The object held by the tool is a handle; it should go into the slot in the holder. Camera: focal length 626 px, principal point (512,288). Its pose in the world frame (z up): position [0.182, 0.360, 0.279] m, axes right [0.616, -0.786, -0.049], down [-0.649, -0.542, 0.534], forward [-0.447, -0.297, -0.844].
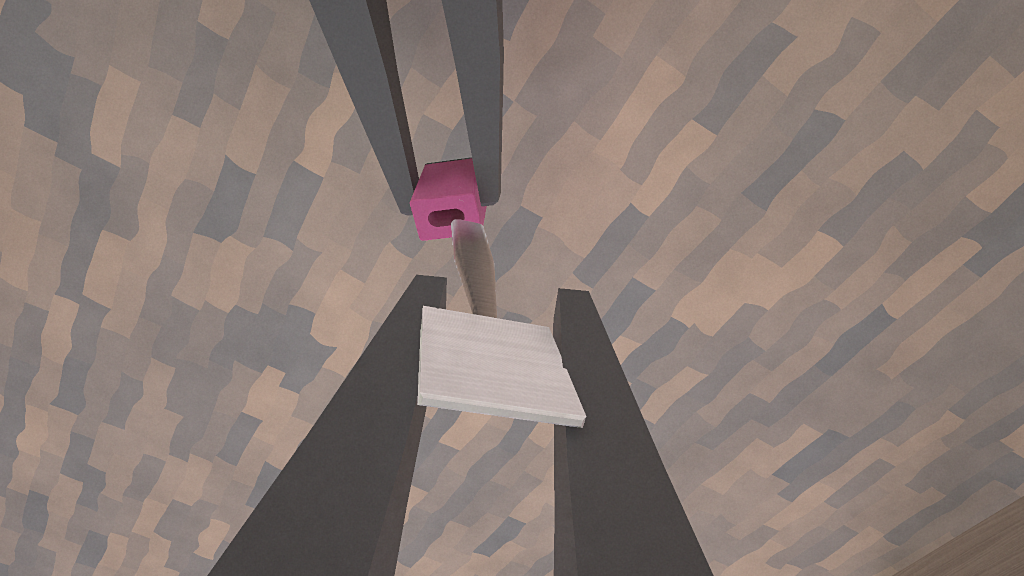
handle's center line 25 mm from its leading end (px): (470,244)
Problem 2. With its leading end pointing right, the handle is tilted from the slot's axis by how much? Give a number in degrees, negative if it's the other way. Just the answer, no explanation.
-5
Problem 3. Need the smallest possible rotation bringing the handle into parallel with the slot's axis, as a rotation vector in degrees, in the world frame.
[1, -16, 0]
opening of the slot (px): (446,217)
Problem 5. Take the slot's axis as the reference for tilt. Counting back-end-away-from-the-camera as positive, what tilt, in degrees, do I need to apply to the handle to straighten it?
15 degrees
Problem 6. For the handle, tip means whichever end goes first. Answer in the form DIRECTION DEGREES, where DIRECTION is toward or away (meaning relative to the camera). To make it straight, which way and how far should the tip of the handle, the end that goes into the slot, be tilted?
toward 15
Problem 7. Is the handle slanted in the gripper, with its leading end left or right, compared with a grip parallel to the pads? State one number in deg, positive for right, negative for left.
-8
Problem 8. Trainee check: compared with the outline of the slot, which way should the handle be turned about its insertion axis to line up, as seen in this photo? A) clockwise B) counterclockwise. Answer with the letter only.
B
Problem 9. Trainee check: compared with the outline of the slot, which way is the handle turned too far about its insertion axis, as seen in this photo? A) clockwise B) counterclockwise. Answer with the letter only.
A
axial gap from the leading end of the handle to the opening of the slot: 23.3 mm
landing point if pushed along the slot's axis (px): (473,196)
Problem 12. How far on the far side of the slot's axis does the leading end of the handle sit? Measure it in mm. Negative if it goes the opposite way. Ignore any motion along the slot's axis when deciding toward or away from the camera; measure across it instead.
-12.5
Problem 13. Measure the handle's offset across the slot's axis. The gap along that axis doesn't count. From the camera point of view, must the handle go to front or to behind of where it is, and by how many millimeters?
To behind, 12.5 mm
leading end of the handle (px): (467,224)
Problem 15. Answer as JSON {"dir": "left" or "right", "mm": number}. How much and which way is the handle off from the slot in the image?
{"dir": "right", "mm": 8.2}
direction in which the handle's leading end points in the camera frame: [-0.12, -0.35, 0.93]
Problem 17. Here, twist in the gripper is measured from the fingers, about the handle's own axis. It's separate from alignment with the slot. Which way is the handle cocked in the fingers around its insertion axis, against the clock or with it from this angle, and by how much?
With the clock, 8°
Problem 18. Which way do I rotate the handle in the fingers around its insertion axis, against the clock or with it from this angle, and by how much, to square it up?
Against the clock, 8°
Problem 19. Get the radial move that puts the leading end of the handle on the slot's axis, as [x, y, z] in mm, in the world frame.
[-14.7, 2.8, -0.3]
